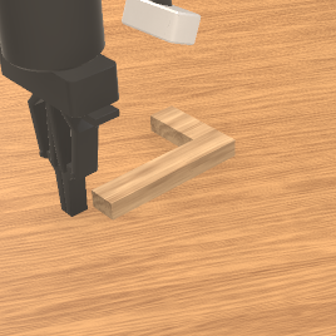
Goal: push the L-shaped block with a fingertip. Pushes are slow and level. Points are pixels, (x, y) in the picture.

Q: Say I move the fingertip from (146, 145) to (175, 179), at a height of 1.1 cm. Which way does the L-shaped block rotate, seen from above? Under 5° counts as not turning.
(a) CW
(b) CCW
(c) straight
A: b
